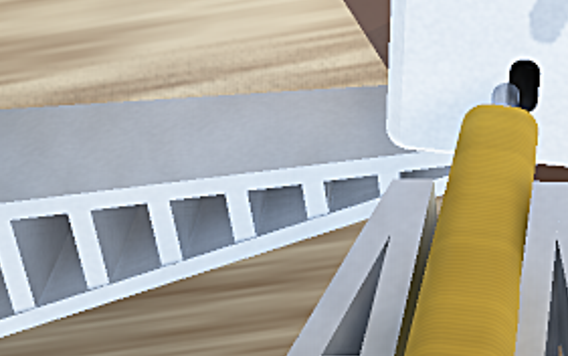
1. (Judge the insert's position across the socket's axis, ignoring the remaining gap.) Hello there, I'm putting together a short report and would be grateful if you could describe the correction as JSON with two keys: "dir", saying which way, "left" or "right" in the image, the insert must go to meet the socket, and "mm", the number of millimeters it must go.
{"dir": "right", "mm": 1.5}
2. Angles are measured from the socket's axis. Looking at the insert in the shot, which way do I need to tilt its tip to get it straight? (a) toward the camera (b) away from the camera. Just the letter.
a
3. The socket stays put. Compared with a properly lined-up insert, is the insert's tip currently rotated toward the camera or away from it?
The tip is rotated 12.2° away from the camera.
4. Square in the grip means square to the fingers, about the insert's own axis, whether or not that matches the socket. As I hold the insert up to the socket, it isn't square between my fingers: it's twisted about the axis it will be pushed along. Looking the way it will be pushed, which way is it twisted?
Clockwise
